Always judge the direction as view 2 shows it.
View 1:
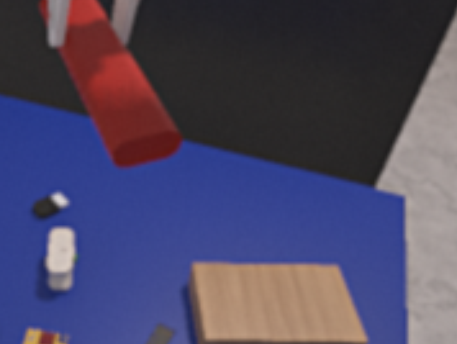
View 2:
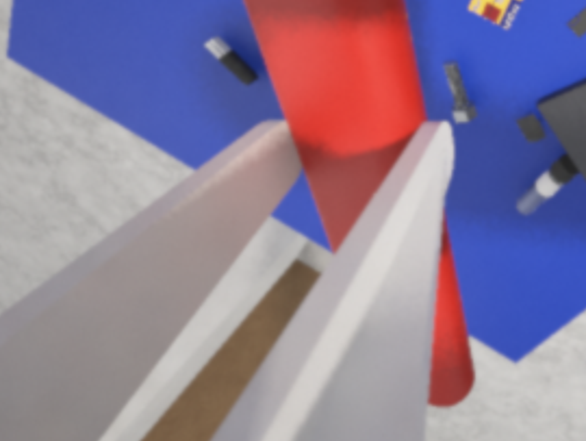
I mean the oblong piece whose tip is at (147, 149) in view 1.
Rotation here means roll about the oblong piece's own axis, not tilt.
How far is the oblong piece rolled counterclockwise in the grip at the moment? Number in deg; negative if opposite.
-13
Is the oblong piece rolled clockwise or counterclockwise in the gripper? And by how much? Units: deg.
13° clockwise
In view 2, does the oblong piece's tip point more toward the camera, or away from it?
Away
